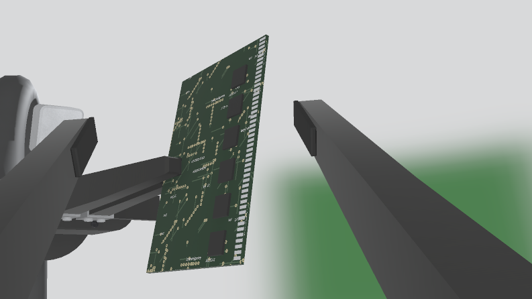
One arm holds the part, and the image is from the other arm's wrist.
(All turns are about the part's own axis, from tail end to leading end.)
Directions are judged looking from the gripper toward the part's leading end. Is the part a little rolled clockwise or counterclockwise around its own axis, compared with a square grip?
Counterclockwise
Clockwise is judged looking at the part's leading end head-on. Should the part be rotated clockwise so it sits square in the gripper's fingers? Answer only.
No
